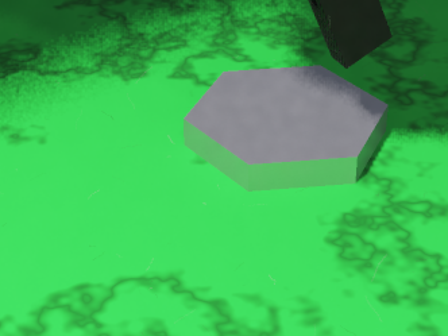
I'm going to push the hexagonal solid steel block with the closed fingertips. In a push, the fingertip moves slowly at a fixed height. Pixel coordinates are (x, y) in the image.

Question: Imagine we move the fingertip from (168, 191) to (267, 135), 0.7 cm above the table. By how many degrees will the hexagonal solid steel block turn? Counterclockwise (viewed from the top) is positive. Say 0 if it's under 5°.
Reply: 0
